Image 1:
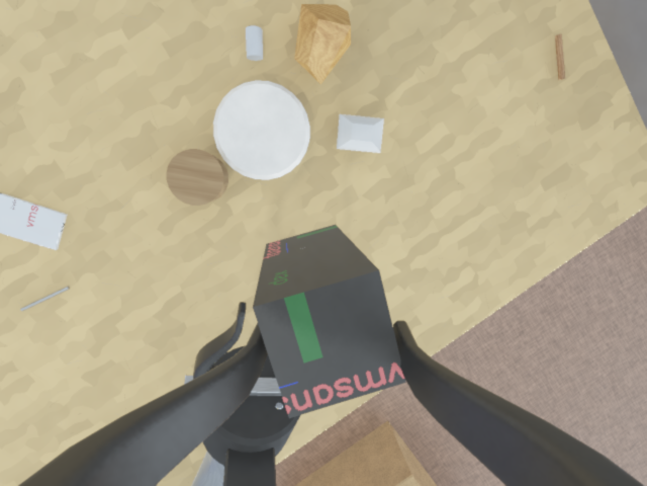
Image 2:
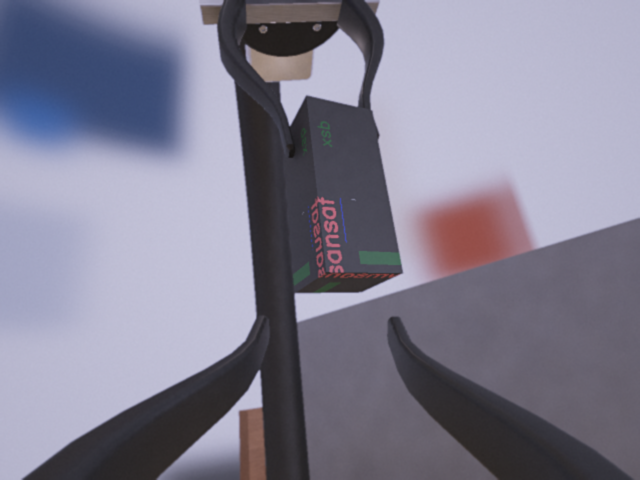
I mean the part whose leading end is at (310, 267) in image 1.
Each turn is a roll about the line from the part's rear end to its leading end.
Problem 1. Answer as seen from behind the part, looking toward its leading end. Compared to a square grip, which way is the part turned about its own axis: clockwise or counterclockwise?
Counterclockwise

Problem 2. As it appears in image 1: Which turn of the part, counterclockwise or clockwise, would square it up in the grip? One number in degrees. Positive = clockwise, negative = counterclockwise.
15
